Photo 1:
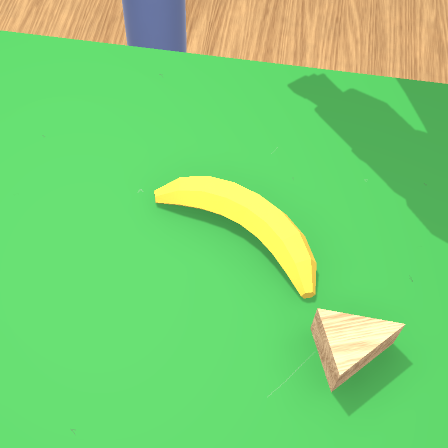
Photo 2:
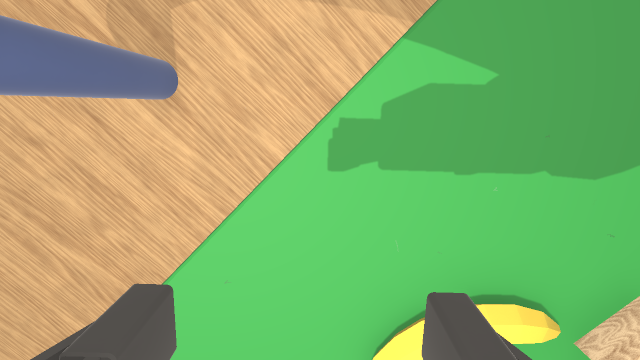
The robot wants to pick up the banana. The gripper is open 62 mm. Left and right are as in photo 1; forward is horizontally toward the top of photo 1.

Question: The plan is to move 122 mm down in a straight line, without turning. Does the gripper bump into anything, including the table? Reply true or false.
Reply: false
